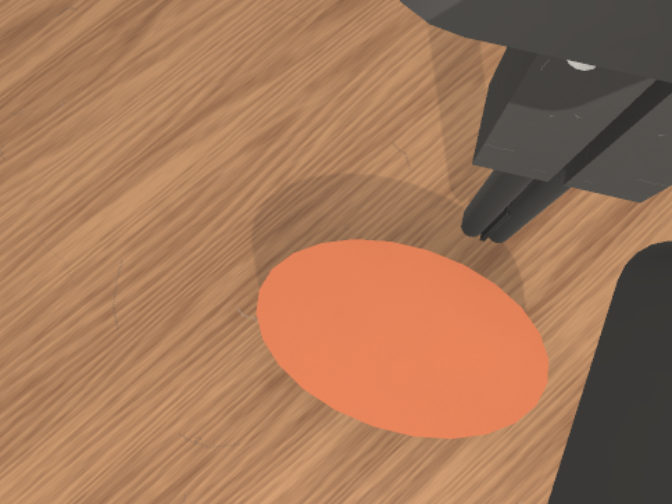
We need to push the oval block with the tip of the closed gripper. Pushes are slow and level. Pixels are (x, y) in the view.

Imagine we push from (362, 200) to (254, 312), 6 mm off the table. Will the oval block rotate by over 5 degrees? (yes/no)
yes
